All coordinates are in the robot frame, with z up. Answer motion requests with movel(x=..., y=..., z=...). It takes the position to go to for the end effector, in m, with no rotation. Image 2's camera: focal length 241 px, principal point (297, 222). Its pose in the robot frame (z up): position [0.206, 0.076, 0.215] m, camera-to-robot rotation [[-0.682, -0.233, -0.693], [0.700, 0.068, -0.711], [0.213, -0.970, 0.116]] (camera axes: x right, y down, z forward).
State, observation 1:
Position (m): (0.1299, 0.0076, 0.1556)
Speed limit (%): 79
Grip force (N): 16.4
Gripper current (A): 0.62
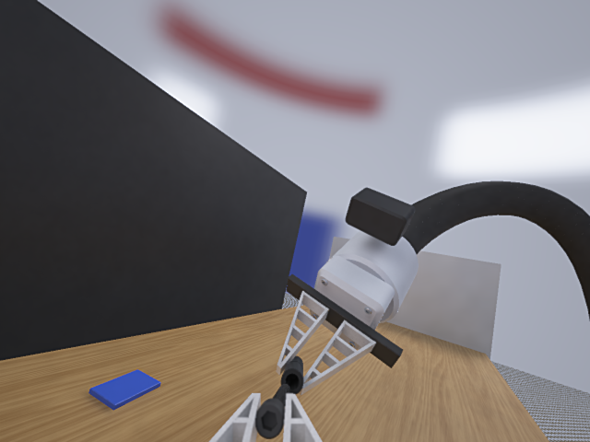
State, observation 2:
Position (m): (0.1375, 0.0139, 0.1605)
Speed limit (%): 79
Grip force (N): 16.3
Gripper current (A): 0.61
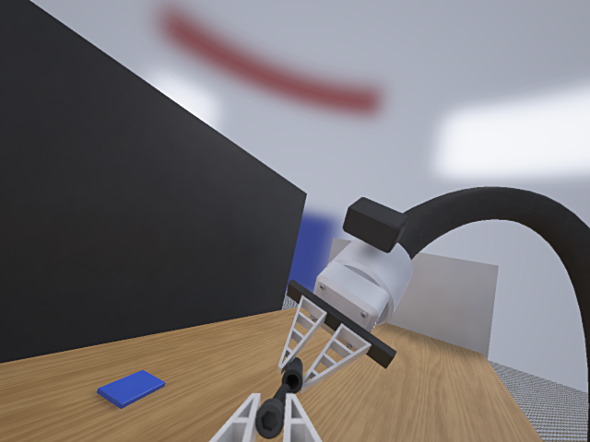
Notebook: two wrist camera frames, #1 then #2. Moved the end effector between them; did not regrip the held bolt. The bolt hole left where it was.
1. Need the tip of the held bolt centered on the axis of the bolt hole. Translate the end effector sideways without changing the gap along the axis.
movel(x=0.1354, y=0.0155, z=0.1625)

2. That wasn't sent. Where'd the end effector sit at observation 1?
(0.1299, 0.0076, 0.1556)

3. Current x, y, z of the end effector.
(0.1375, 0.0139, 0.1605)
